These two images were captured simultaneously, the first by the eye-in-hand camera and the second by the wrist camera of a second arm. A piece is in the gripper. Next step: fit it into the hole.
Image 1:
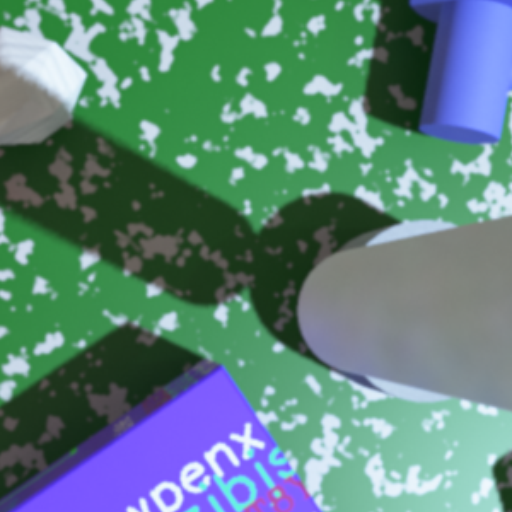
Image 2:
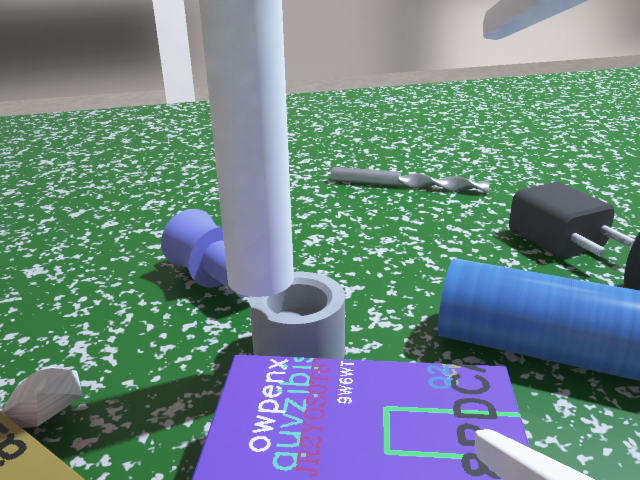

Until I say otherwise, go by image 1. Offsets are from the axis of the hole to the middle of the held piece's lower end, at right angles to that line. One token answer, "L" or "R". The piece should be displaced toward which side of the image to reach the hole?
R
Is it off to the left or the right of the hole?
left
